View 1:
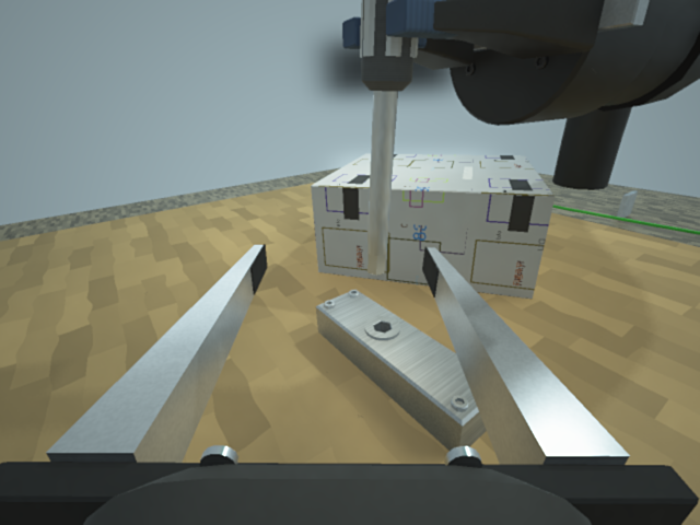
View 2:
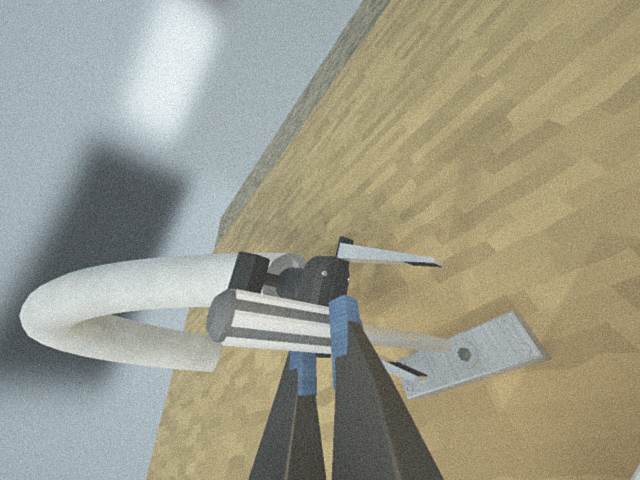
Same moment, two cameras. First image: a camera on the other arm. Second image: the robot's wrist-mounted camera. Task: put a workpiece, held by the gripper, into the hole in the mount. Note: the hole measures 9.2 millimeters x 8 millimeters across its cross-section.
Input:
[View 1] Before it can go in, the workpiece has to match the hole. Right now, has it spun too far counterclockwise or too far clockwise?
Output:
clockwise

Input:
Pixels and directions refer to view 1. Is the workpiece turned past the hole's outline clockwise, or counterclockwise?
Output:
clockwise

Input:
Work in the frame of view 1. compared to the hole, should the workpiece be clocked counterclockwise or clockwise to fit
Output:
counterclockwise

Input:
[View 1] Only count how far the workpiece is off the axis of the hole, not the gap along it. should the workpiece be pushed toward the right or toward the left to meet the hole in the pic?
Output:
toward the right

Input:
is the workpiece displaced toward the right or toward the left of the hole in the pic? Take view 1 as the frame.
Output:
toward the left

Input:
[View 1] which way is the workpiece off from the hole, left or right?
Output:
left

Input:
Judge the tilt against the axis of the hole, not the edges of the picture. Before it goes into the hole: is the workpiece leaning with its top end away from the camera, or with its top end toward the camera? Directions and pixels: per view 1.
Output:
toward

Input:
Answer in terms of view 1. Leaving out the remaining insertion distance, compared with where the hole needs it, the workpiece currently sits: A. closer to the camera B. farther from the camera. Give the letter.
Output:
B

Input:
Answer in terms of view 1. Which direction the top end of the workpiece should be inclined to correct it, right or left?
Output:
It should be inclined to the left.

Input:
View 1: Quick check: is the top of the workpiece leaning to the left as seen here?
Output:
No.

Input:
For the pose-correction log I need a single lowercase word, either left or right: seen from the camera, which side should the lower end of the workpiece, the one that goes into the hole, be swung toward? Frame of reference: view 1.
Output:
right
